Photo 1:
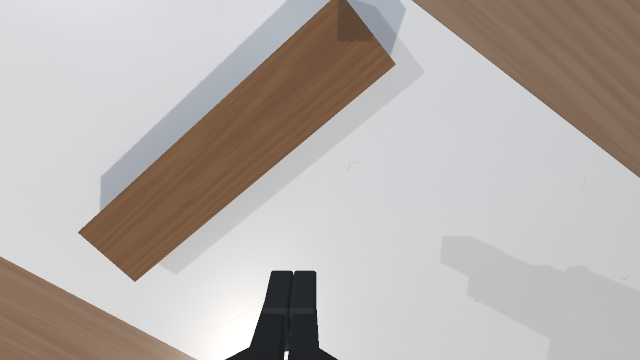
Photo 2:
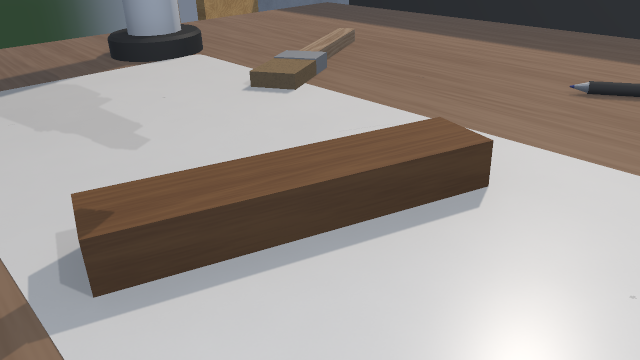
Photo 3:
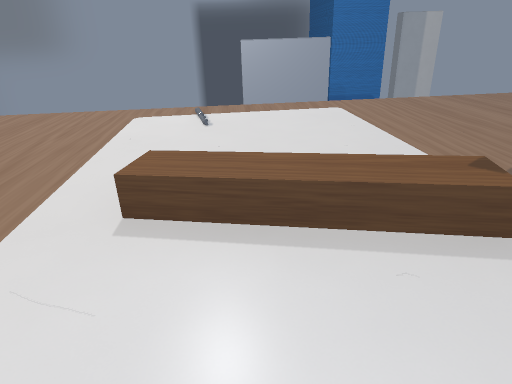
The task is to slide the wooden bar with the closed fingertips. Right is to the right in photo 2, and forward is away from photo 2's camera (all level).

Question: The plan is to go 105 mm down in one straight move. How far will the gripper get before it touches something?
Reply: About 99 mm
